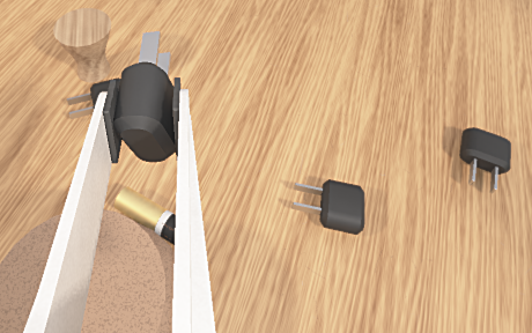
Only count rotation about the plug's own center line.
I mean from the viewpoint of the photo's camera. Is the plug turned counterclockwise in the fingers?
Yes

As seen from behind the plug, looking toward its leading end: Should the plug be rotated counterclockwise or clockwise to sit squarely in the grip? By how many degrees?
Clockwise, 13°
